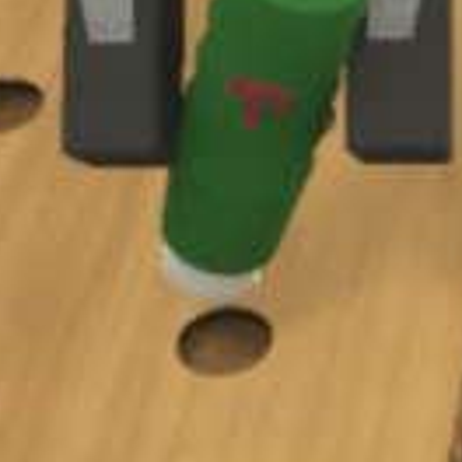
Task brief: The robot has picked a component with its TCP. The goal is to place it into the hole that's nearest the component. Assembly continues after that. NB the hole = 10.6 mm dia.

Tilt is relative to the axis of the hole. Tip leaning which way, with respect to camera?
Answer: Away from the camera.

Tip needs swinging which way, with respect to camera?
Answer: Toward the camera.

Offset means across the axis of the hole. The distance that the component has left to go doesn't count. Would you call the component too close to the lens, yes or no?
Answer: Yes

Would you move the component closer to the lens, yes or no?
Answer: No

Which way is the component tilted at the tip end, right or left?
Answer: Left

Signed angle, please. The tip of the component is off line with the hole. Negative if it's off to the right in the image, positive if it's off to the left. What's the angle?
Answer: 17°

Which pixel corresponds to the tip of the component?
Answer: (209, 265)

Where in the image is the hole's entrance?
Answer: (224, 341)

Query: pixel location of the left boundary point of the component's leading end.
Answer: (163, 266)

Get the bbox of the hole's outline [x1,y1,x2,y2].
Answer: [176, 306, 273, 376]

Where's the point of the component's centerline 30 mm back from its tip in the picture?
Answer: (268, 66)

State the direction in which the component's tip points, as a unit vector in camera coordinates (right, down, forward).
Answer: [-0.32, 0.68, 0.66]

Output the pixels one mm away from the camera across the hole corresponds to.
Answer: 6.5

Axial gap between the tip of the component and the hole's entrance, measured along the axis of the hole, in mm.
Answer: 14 mm

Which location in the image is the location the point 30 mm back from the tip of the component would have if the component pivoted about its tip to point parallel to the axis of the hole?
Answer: (168, 42)

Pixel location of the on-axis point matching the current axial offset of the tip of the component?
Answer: (207, 247)

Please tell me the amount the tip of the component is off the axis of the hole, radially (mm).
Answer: 3 mm
